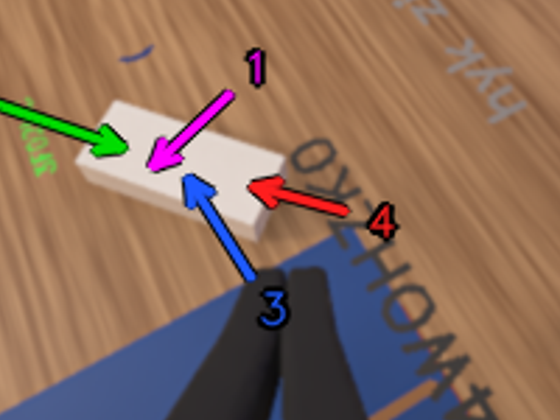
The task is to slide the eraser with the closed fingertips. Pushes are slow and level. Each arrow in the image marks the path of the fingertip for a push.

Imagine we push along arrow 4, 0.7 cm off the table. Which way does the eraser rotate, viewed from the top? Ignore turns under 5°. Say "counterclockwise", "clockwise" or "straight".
straight

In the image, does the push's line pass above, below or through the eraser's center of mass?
Through it

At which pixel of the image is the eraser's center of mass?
[183, 169]

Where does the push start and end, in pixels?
From [344, 211] to [254, 186]
